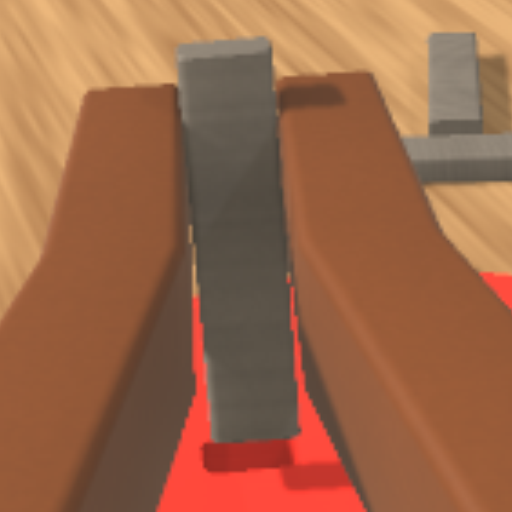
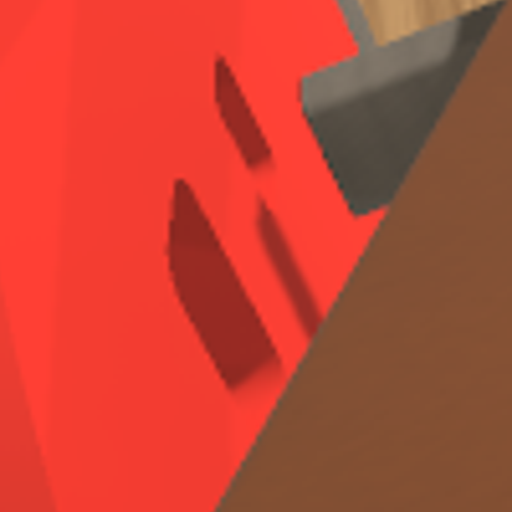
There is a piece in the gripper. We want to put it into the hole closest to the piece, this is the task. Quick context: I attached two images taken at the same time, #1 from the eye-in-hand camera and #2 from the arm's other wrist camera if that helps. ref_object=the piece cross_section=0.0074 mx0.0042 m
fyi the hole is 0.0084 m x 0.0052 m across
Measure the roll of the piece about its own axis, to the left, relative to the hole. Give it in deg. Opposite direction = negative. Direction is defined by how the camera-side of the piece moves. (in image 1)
+5
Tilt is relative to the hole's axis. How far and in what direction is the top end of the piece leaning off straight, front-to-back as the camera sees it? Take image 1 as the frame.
5° away from the camera
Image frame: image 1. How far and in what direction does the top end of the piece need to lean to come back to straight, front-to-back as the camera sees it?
5° toward the camera
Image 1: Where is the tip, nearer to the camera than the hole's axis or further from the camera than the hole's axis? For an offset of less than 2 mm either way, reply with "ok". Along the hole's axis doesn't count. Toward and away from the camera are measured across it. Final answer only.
nearer
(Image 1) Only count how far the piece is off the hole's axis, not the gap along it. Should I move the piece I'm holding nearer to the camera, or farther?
I should move it farther.
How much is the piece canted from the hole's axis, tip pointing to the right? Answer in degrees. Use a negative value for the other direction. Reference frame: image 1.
+1
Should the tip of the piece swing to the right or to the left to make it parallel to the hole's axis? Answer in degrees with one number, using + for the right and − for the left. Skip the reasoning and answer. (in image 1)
-1
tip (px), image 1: x=255, y=430
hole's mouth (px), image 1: x=250, y=453
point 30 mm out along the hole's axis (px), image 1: x=228, y=134
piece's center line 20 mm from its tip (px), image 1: x=236, y=205
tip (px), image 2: x=326, y=148
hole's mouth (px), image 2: x=246, y=133
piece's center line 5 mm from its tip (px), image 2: x=415, y=113
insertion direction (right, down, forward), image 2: [-0.94, 0.32, 0.12]
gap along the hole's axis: 4.6 mm
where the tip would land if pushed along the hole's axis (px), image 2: x=245, y=175
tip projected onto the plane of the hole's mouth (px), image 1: x=258, y=476
